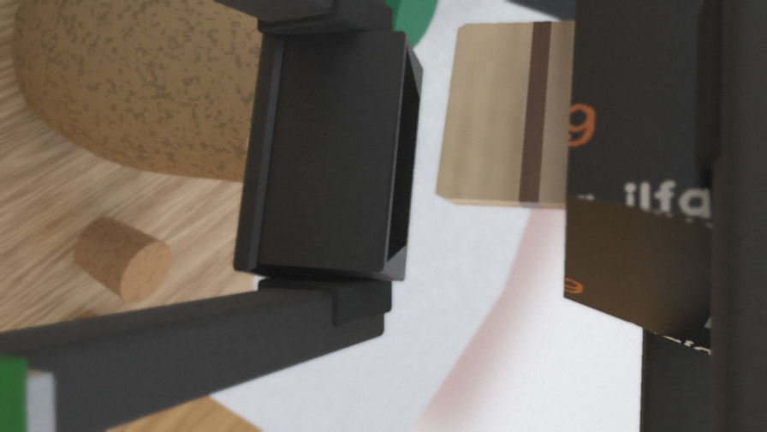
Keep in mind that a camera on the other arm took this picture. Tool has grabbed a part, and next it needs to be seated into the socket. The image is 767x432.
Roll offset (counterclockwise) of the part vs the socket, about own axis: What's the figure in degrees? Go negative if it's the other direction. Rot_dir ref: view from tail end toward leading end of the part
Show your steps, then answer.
Across its leading end, its midline runs from (439, 204) to (460, 50)
Matched to the socket, that would run from (443, 212) to (457, 38)
So it's rolled about 14° clockwise
So: -14
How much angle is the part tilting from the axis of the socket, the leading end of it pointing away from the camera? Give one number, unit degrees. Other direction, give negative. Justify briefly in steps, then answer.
Leading end at (450, 123)
30 mm back along its center line: (645, 125)
If it were straight, that would be at (645, 125)
The difference has a component of 0.0 px farther from the camera
At about 0.66 px/mm, that's 0.0 / 0.66 = 0.0 mm
Its tail end leans asin(0.0 / 30) = 0° that way
So: 0
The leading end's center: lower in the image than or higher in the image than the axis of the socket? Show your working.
Leading end at (450, 123), socket at (405, 160)
Gap along the axis ≈ 6.6 mm
Pushed straight in, it lands at (411, 123)
Its miss has a component of 38.0 px up in the image
Scale that way ≈ 6.15 px/mm
Offset = 38.0 / 6.15 = 6.2 mm
So: higher
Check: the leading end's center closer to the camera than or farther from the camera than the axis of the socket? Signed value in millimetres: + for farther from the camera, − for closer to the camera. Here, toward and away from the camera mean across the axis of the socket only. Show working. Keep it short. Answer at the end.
Leading end at (450, 123), socket at (405, 160)
Gap along the axis ≈ 6.6 mm
Pushed straight in, it lands at (411, 123)
Its miss has a component of 5.2 px farther from the camera
Scale that way ≈ 1.41 px/mm
Offset = 5.2 / 1.41 = 3.7 mm
So: +3.7
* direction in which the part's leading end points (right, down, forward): [-0.96, -0.05, 0.26]
